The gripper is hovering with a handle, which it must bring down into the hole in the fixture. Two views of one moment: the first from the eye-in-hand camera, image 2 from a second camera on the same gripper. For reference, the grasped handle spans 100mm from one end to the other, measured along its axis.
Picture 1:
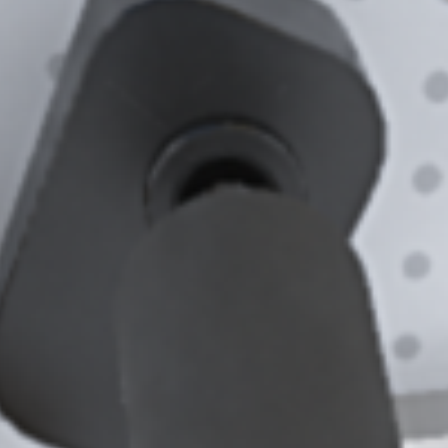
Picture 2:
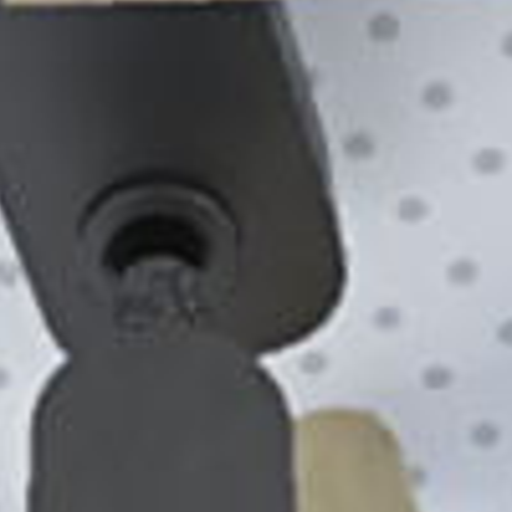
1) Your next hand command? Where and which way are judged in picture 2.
It's lined up and straight, so slide it straight in.
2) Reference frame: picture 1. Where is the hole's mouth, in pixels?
x=226, y=208
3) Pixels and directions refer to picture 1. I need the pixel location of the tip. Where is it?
x=229, y=227
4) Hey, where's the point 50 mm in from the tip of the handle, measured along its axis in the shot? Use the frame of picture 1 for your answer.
x=264, y=444
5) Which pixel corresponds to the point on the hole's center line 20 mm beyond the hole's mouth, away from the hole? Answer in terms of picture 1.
x=239, y=278
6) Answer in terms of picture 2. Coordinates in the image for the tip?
x=160, y=294
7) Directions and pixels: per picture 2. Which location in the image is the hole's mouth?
x=158, y=260
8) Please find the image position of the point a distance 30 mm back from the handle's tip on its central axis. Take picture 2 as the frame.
x=161, y=478
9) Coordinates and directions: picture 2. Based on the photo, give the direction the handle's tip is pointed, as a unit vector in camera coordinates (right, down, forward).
[-0.01, -0.38, 0.92]
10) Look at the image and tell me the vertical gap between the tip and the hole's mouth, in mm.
6.5 mm
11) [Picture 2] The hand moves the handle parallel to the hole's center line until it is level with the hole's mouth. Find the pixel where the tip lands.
x=160, y=261
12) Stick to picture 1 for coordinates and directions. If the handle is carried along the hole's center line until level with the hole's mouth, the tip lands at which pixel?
x=225, y=206
